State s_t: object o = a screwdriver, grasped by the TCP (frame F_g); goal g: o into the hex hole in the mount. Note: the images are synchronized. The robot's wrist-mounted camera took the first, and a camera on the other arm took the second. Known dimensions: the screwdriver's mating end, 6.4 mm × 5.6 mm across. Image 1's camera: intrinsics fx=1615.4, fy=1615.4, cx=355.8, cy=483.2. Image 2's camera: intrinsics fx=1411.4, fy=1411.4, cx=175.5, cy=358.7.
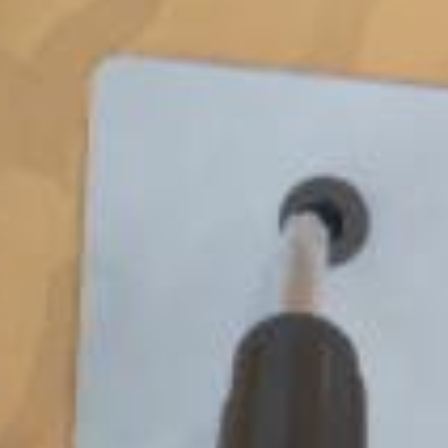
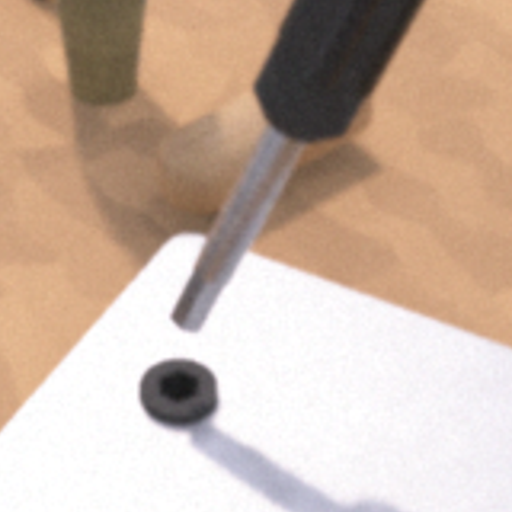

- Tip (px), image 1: (304, 232)
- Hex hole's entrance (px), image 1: (321, 223)
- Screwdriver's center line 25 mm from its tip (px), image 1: (299, 313)
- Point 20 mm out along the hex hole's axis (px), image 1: (274, 236)
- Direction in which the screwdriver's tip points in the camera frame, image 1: [0.00, -0.53, 0.85]
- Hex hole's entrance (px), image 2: (178, 385)
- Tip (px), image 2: (185, 323)
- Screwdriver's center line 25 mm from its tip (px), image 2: (254, 192)
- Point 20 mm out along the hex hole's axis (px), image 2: (181, 292)
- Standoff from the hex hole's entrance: 12.2 mm
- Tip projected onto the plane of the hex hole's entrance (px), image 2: (183, 379)
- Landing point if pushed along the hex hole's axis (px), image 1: (332, 224)
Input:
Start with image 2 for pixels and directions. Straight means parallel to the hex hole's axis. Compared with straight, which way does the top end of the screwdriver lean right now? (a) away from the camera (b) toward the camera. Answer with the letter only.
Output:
a
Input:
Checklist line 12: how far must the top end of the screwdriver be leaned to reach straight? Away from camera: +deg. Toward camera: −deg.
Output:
-9°
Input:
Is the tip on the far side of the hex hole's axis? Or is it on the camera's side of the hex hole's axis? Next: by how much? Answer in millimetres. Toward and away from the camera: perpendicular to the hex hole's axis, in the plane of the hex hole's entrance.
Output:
1.5 mm to the far side
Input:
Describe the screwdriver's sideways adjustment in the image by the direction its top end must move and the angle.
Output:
Left, 23°
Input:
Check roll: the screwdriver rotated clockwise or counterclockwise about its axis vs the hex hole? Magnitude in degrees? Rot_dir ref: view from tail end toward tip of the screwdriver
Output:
21 degrees clockwise
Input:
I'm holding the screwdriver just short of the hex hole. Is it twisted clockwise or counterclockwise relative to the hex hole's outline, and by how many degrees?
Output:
Clockwise, 21 degrees.
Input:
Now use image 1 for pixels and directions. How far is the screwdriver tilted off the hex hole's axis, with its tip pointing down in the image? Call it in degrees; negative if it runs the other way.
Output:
-22
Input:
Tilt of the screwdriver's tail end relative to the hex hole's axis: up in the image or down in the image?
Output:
Down
